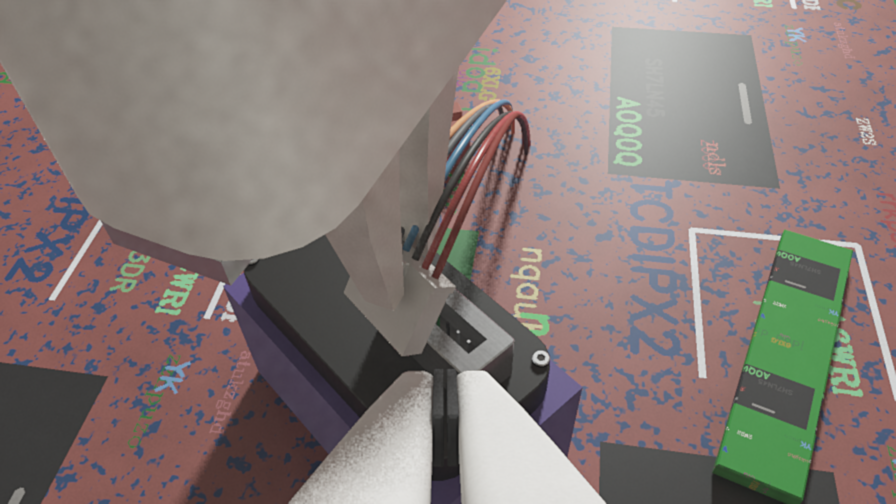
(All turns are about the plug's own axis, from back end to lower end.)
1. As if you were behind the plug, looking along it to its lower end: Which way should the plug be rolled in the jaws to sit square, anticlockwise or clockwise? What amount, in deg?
34 degrees anticlockwise

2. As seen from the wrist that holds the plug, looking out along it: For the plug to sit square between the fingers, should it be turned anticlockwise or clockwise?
Anticlockwise

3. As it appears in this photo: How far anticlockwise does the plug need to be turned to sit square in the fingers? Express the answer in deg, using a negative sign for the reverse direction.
34

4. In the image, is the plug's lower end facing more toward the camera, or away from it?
Away

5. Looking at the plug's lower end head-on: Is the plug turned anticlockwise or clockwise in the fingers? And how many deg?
34 degrees anticlockwise
